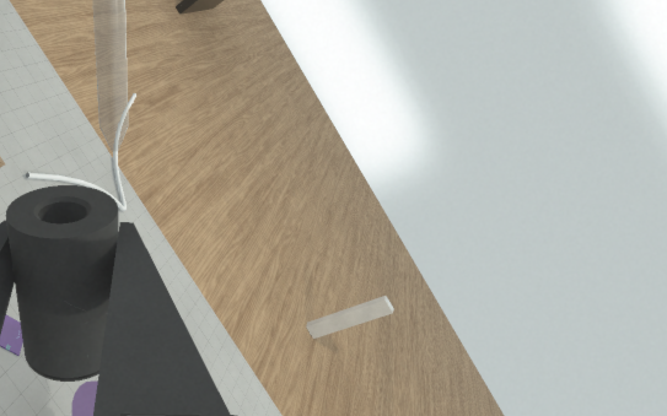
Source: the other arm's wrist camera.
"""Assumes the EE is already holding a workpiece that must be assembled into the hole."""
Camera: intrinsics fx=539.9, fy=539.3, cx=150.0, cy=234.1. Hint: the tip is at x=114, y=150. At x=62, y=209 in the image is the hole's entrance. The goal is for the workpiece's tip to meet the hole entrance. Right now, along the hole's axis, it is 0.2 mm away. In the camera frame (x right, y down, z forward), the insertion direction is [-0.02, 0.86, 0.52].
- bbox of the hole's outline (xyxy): [38, 198, 87, 221]
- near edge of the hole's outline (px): x=62, y=221
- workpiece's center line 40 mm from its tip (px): x=109, y=13
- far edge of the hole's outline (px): x=63, y=198
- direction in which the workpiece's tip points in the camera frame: [0.00, 0.86, 0.51]
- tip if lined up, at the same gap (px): x=62, y=208
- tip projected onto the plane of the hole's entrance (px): x=114, y=150
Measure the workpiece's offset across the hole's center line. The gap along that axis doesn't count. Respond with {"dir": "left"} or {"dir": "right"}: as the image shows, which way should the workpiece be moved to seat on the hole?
{"dir": "left"}
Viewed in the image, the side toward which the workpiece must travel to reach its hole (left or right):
Left
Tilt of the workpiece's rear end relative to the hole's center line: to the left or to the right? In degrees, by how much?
left, 1°
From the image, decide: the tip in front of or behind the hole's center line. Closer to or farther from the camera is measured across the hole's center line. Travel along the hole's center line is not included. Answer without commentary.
behind
